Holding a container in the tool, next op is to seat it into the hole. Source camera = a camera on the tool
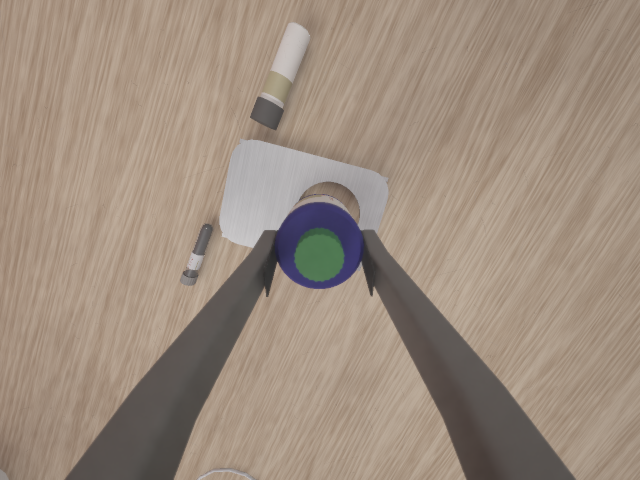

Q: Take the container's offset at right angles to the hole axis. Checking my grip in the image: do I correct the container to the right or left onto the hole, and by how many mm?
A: Right, 6 mm
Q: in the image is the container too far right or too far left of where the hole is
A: too far left
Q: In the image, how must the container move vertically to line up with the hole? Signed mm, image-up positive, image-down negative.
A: +6 mm
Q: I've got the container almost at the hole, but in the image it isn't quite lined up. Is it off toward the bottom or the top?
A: bottom
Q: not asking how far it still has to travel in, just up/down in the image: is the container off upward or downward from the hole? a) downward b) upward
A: a
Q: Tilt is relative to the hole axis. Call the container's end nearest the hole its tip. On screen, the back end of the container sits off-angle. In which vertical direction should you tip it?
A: Up
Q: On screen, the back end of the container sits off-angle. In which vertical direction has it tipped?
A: Down
